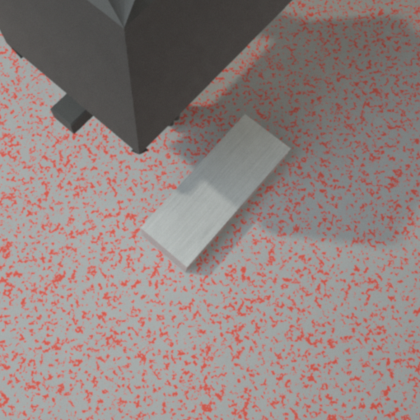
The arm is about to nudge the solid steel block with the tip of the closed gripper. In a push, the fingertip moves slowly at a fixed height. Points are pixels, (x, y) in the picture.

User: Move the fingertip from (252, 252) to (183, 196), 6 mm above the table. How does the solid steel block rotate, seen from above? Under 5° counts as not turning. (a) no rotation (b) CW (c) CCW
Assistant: b
